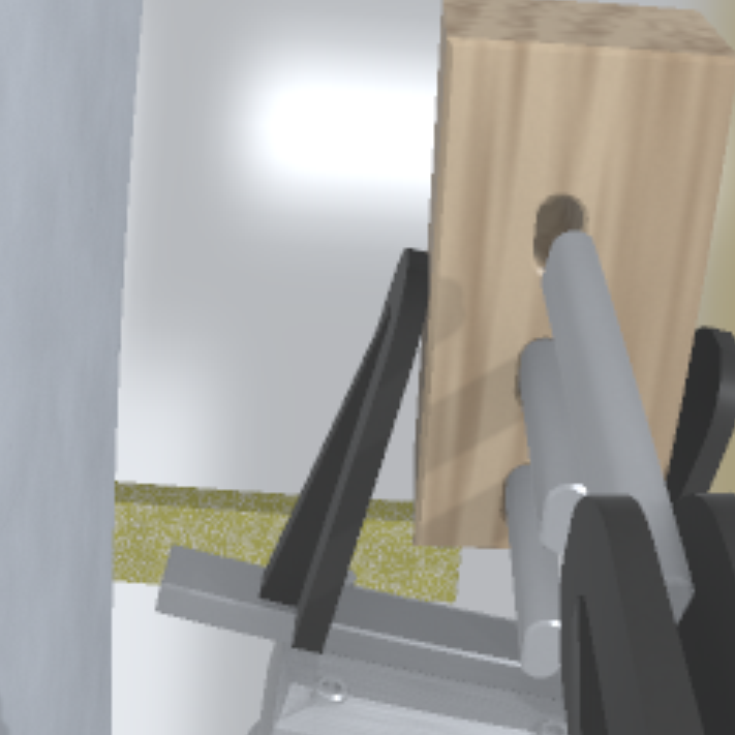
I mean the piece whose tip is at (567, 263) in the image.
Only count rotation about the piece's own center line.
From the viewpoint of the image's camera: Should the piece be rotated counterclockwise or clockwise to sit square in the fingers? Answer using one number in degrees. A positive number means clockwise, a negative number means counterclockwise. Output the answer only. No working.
-8
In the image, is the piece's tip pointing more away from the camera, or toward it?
away
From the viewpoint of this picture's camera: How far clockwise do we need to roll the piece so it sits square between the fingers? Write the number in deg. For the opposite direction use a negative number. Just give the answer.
-8
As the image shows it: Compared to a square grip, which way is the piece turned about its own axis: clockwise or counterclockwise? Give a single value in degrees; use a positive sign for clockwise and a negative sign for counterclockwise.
8
